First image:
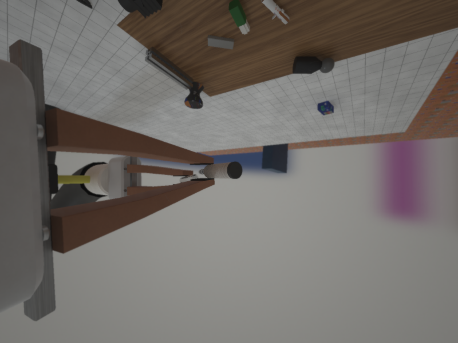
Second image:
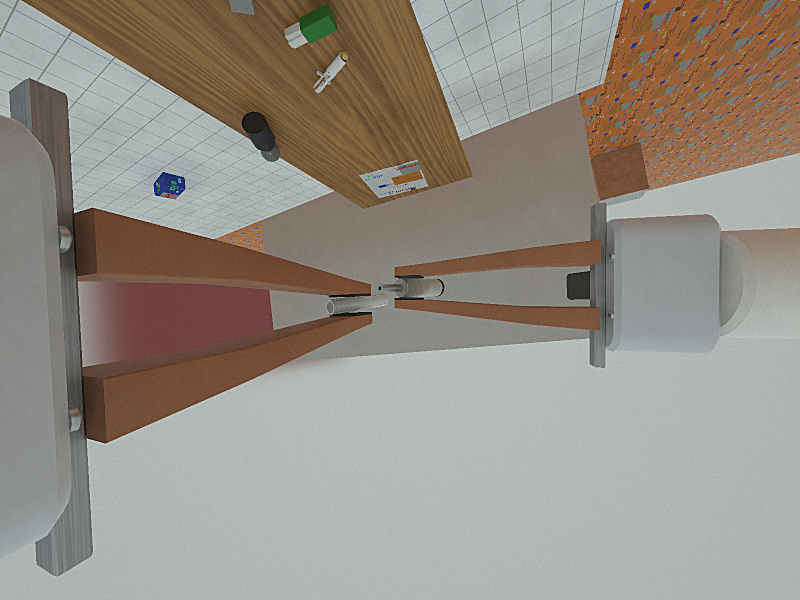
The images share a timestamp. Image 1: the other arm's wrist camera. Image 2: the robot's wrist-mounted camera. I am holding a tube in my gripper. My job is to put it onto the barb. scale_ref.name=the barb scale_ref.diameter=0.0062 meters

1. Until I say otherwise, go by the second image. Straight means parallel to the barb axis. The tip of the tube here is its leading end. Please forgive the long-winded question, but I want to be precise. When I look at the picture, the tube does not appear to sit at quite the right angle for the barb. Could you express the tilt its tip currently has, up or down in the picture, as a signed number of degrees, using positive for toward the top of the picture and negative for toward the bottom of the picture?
+4.8°

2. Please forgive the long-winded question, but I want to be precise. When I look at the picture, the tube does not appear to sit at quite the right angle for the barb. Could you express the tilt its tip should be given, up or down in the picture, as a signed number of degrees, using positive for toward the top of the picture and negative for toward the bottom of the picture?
-4.8°

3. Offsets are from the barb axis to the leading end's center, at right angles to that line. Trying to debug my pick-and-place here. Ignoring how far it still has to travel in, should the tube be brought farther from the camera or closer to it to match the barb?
Farther

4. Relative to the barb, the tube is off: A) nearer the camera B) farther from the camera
A

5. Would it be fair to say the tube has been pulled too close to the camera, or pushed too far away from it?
pulled

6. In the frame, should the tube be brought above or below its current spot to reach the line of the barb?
Above

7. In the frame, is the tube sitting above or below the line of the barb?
Below
